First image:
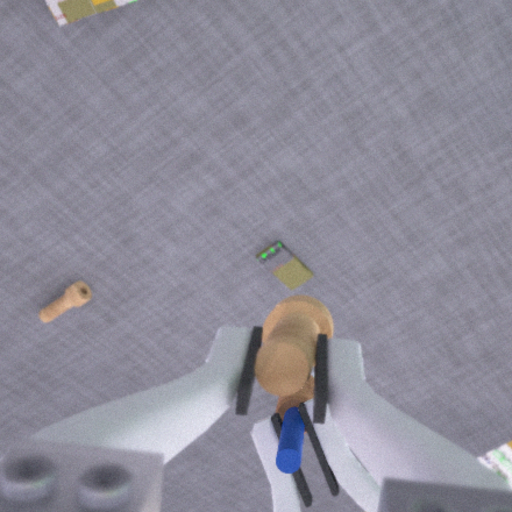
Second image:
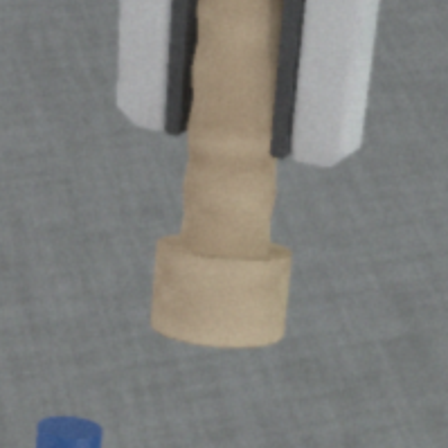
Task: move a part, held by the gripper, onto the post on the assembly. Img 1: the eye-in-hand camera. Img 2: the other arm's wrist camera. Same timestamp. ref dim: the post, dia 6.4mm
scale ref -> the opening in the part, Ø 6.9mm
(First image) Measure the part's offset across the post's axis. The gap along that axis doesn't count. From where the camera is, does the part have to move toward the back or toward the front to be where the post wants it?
back
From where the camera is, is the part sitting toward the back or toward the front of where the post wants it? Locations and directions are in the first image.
front
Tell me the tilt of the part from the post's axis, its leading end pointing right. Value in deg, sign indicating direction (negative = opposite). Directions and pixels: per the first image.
3
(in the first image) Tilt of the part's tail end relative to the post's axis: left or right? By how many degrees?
Left, 3°
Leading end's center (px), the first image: (300, 327)
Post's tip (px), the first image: (288, 461)
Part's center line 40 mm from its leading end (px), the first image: (281, 368)
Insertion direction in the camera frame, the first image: [0.00, -0.06, 1.00]
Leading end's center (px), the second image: (216, 330)
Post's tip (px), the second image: (70, 427)
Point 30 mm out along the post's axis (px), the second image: (102, 119)
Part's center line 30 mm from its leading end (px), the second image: (239, 75)
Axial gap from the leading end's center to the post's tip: 2.9 mm
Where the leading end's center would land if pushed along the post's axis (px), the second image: (213, 353)
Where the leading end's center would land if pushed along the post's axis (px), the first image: (301, 325)
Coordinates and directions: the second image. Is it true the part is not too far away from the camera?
No
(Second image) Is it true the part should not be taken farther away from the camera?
Yes
